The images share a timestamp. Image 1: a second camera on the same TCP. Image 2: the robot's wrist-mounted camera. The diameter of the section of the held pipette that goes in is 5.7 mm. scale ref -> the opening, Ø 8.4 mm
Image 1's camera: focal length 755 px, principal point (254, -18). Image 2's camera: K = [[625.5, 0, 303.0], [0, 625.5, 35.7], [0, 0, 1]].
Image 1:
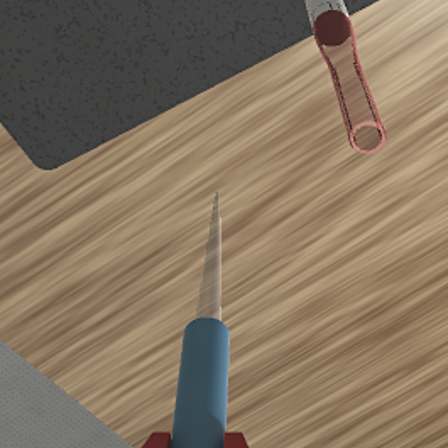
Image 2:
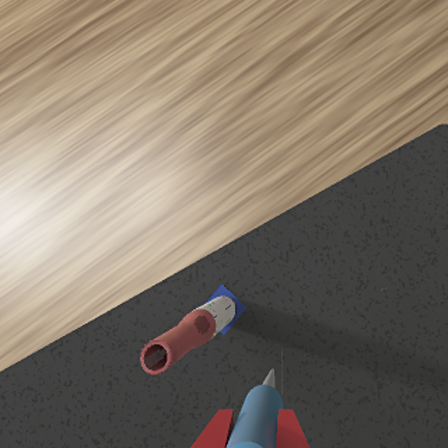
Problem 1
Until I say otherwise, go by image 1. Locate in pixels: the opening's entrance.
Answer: (367, 137)
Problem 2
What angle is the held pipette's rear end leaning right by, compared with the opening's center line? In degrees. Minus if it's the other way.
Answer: -1
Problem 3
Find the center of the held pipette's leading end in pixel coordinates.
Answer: (217, 194)
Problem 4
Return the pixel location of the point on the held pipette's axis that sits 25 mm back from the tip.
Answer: (212, 259)
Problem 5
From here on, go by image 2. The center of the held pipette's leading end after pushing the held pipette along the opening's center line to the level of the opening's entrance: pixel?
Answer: (277, 356)
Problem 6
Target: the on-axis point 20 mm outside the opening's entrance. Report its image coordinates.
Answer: (140, 368)
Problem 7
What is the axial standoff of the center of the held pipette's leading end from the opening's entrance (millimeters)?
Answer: 26.3
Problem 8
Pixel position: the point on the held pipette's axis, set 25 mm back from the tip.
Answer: (268, 387)
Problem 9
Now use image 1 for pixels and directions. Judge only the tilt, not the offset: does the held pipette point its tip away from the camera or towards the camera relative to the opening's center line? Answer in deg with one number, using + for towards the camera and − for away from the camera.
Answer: 1
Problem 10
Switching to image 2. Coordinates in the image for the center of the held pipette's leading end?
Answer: (272, 370)
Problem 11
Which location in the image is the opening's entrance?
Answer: (155, 357)
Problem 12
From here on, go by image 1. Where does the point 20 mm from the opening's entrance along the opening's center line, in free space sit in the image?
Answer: (380, 176)
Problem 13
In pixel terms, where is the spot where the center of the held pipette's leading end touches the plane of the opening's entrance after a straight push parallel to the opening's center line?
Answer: (220, 141)
